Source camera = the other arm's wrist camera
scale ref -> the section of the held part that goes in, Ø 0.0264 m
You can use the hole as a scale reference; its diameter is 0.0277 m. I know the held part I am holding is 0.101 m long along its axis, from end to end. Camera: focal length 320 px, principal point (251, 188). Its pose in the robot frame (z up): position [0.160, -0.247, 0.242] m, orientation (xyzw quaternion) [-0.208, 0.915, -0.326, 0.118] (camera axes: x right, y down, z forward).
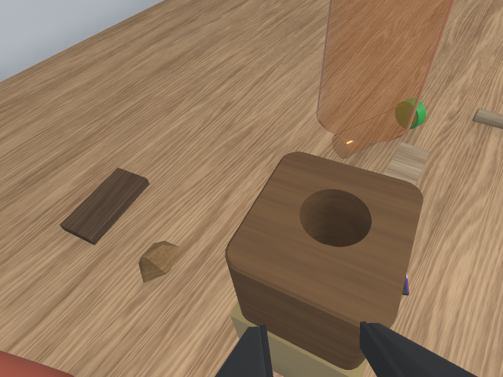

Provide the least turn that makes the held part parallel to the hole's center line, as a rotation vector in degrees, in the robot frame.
[-8, -1, 0]

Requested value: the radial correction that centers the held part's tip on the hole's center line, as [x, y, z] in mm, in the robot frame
[1.3, 3.8, 0.0]

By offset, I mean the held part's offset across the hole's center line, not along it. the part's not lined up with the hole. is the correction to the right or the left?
to the left

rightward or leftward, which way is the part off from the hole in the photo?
rightward

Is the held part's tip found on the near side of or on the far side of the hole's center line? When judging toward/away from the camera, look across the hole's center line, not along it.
Far side

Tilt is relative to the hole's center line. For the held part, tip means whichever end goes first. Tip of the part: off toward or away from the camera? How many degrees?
Toward, 8°

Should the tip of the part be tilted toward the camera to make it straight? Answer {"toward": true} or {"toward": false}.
{"toward": false}

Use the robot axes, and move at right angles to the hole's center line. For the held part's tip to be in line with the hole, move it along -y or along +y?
+y

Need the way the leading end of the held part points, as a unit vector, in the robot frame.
[-0.01, 0.13, -0.99]

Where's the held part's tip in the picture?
(361, 119)

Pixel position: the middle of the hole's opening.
(334, 216)

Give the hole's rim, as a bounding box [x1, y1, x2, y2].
[299, 189, 371, 246]

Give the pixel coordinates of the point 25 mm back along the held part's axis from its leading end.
(382, 27)

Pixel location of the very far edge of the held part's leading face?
(365, 101)

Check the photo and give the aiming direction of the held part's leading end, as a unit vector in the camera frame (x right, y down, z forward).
[0.03, 0.74, 0.68]

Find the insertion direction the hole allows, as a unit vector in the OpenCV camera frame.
[0.08, 0.64, 0.76]

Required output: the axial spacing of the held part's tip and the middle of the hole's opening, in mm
44.6 mm

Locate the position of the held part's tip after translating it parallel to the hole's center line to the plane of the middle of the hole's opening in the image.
(341, 209)
